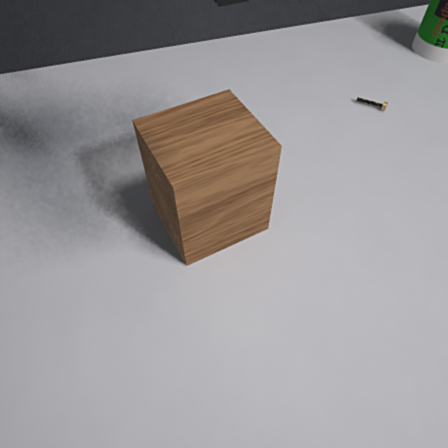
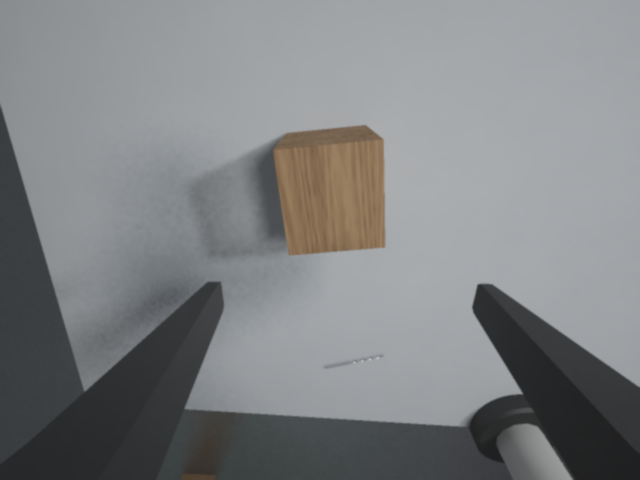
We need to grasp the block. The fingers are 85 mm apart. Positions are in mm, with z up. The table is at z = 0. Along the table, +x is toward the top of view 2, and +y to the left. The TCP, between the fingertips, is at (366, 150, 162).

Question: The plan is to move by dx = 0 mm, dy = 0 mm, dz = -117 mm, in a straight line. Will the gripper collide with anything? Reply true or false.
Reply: false

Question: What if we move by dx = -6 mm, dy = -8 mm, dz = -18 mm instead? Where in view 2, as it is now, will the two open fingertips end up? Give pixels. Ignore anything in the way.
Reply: (257, 280) and (473, 282)

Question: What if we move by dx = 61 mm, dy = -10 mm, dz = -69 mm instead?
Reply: (269, 92) and (458, 94)

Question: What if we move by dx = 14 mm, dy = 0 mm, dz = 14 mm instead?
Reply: (202, 281) and (505, 284)

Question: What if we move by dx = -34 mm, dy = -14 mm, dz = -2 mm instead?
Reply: (271, 365) and (491, 367)

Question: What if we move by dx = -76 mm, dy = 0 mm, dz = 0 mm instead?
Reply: (244, 440) and (440, 442)

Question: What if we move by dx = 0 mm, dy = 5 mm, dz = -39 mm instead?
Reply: (234, 244) and (426, 246)

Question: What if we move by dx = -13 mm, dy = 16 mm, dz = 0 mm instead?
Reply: (181, 324) and (421, 326)
